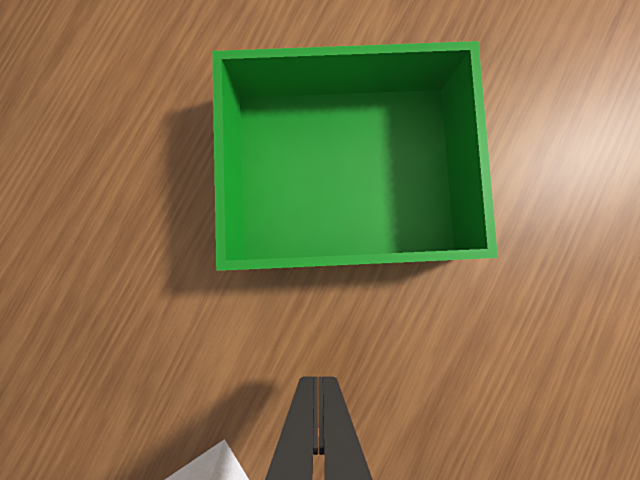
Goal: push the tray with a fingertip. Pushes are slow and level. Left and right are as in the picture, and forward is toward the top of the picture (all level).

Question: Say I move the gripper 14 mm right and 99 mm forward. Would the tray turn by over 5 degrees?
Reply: No.

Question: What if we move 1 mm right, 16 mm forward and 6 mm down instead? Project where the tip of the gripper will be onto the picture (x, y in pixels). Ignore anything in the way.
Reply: (320, 338)
